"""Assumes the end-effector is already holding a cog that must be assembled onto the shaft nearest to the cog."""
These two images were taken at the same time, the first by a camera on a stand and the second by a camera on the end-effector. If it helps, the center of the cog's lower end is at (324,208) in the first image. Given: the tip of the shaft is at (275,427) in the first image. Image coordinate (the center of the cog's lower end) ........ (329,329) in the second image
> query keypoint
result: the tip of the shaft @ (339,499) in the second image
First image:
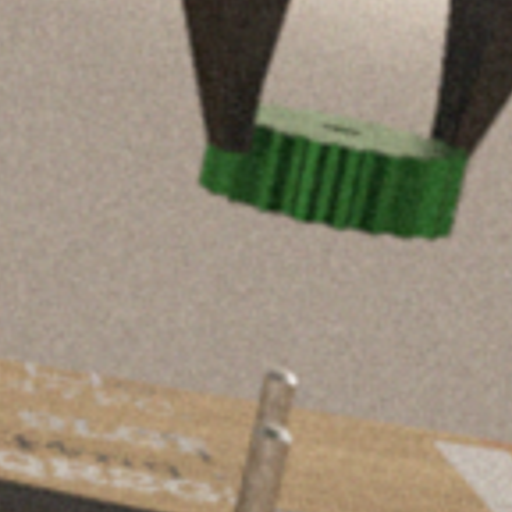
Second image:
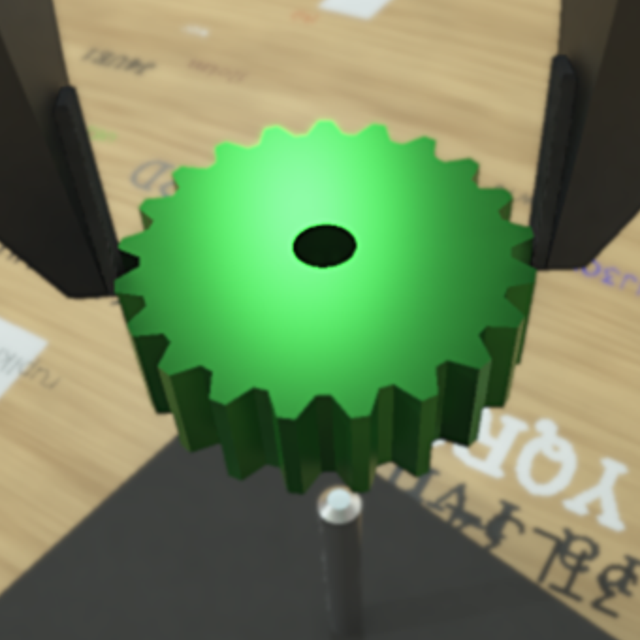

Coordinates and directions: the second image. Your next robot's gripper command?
It's lined up and straight, so guide it straight on.
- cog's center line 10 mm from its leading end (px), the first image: (336,154)
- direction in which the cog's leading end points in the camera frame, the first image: [-0.18, 0.91, 0.37]
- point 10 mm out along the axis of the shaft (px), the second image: (337,466)
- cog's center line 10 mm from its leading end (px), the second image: (326,273)
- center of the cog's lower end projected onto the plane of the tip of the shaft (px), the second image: (339,499)
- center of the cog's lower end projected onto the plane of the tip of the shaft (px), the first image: (275,427)
